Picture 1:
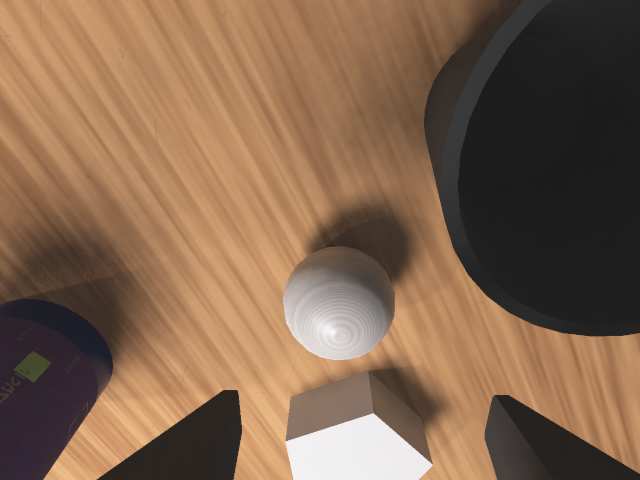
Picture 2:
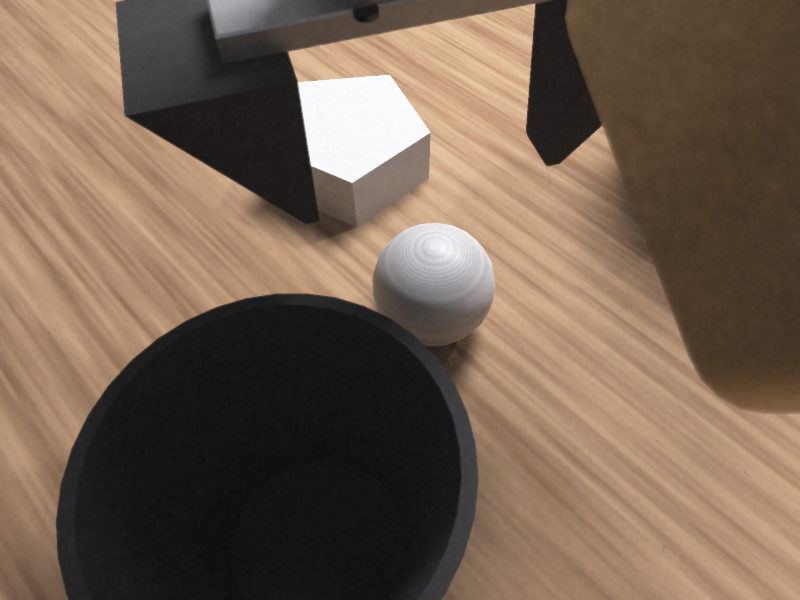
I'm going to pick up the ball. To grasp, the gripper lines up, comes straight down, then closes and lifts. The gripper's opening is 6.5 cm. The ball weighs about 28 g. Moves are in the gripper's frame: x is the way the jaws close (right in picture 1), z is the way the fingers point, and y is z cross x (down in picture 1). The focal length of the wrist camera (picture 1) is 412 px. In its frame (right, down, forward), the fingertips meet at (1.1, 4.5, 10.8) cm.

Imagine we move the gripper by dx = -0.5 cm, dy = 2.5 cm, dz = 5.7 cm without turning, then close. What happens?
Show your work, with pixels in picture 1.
Open fingertips: (261, 349) and (418, 352)
Their height above the table: 2.7 cm
Way in: clear.
The fingers overlap it by 1.3 cm from their tips.
They meet a corner or a slope.
That's too steep for friction to hold.
Answer: It slips out as the fingers close.

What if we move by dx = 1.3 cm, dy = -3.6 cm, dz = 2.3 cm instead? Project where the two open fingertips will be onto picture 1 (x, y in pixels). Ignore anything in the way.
(293, 251) and (528, 253)

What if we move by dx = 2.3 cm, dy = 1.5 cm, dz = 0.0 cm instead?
(325, 452) and (562, 457)

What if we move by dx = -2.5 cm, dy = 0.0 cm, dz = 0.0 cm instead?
(147, 408) and (393, 413)

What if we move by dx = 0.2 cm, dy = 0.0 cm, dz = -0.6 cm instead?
(243, 429) and (505, 434)
